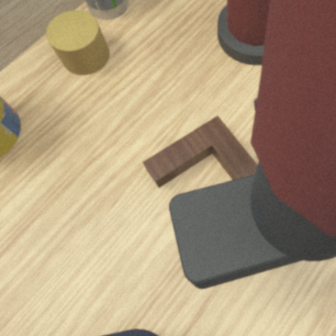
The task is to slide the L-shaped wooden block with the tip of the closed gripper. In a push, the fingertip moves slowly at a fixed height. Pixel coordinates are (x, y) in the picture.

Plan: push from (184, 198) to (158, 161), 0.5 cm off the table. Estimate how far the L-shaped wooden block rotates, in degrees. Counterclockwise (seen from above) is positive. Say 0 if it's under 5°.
-22

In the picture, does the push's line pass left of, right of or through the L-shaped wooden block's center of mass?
Left of it

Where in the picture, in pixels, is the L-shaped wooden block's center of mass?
(213, 160)

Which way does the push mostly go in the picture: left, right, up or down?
up
